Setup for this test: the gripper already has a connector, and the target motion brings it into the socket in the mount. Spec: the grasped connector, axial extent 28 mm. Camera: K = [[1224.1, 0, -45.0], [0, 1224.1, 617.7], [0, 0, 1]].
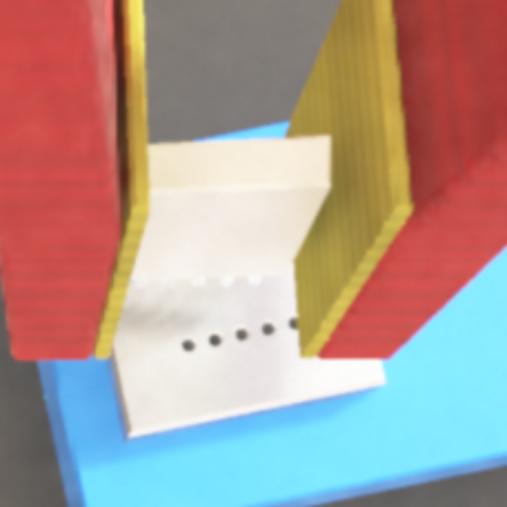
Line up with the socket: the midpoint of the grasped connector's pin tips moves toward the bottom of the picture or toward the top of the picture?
Down
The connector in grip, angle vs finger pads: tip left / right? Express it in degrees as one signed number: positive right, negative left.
+6.8
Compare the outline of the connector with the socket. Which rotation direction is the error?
Clockwise
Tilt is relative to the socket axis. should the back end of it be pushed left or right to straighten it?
right
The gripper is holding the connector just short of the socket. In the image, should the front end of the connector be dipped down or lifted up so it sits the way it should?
down
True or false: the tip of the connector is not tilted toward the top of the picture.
False
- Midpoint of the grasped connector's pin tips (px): (197,281)
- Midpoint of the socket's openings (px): (241,333)
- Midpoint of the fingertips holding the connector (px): (197,245)
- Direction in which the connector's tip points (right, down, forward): [0.12, 0.02, 0.99]
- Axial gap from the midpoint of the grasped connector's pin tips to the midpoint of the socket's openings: 2.0 mm
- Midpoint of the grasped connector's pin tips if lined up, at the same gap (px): (246,327)
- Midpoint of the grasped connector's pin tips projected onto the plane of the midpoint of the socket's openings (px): (193,288)
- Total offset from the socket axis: 6.1 mm
